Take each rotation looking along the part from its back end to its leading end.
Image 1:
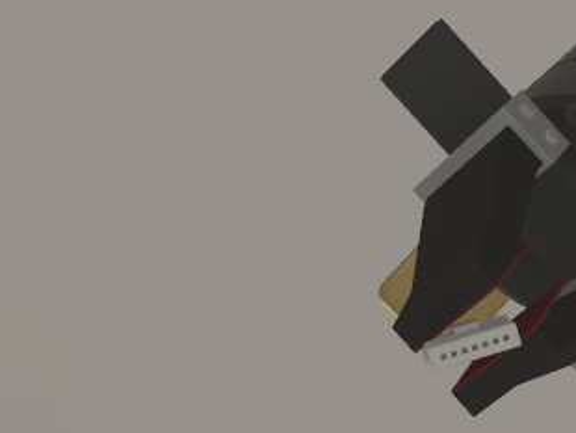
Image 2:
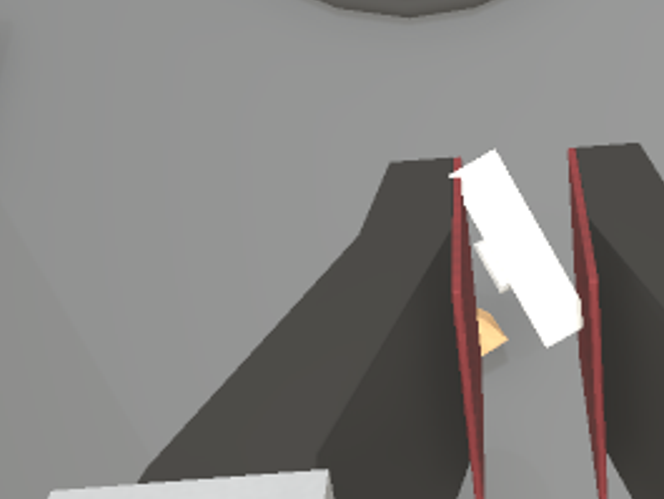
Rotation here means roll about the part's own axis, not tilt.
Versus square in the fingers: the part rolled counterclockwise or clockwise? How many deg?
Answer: 25° counterclockwise
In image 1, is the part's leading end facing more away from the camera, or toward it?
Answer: Toward
